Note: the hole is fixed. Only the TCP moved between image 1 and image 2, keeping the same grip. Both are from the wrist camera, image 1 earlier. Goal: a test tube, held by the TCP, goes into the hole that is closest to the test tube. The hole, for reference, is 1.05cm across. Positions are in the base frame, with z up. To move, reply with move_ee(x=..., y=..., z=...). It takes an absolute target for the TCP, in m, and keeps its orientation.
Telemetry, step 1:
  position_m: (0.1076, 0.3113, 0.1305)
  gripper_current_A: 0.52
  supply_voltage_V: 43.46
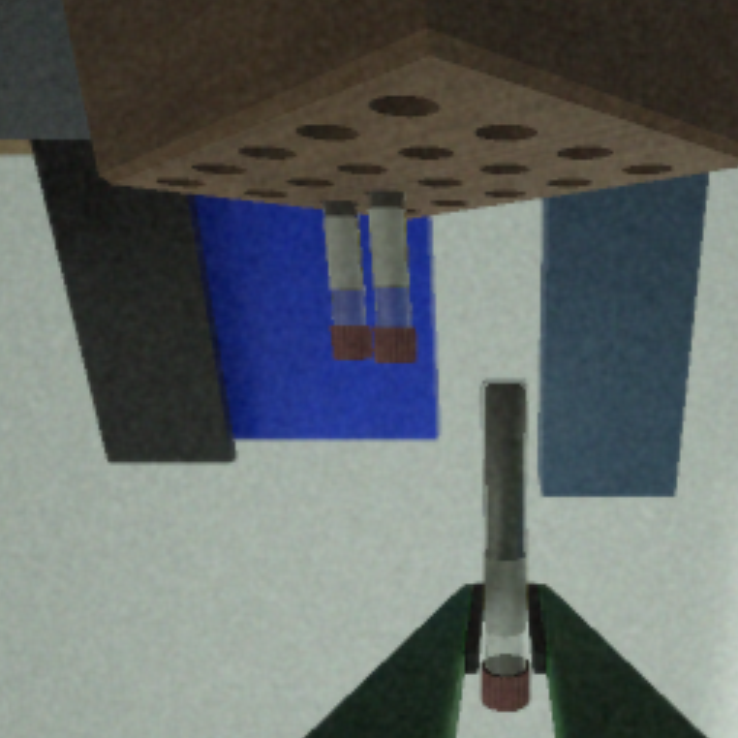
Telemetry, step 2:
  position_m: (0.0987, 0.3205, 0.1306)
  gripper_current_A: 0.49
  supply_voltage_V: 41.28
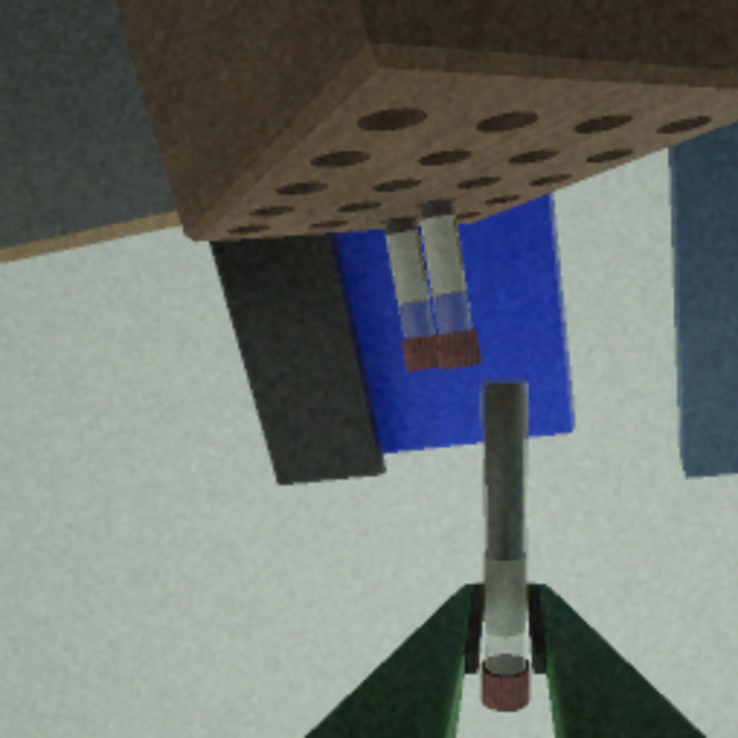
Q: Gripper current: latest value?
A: 0.49 A
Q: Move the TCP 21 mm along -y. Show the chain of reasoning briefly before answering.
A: Now at (0.0987, 0.3205, 0.1306)
Move by (0.0000, -0.0210, 0.0000)
x: 0.0987 + 0.0000 = 0.0987
y: 0.3205 - 0.0210 = 0.2995
z: 0.1306 + 0.0000 = 0.1306
So: move_ee(x=0.0987, y=0.2995, z=0.1306)
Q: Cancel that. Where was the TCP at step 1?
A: (0.1076, 0.3113, 0.1305)
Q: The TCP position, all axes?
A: (0.0987, 0.3205, 0.1306)
